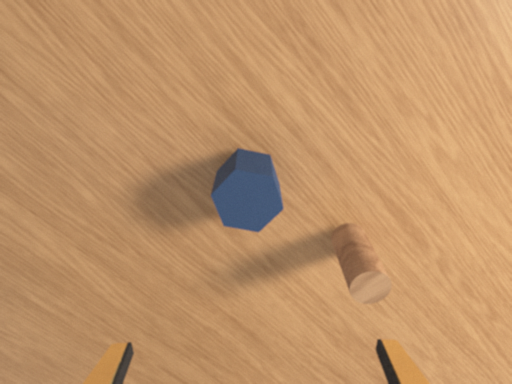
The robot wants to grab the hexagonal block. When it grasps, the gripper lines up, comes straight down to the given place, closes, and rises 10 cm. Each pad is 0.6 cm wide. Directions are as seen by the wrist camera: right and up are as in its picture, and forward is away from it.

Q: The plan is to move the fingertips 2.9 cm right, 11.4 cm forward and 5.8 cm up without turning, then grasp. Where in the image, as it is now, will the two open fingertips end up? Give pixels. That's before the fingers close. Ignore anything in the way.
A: (235, 187) and (361, 185)

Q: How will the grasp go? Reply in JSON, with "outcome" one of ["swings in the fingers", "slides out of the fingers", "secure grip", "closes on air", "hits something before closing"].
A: {"outcome": "hits something before closing"}
